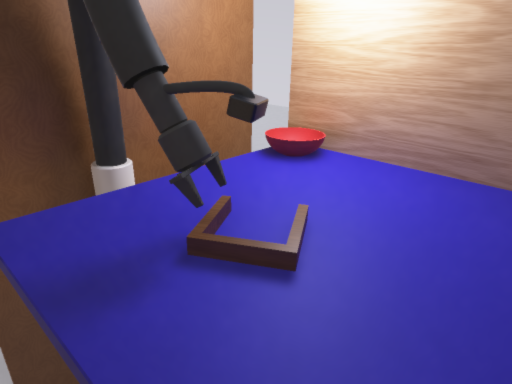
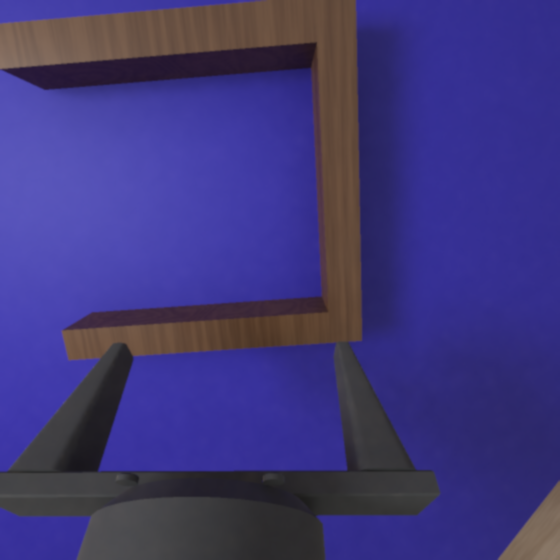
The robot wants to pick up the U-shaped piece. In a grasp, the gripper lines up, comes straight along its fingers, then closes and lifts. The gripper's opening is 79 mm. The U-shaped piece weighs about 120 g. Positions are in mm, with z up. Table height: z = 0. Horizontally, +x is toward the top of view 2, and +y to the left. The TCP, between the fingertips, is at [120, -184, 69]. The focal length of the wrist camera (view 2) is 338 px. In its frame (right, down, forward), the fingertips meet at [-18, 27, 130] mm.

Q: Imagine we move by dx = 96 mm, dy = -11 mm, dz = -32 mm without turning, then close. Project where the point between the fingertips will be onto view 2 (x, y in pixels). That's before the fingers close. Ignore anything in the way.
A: [262, 100]

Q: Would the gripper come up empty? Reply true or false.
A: true
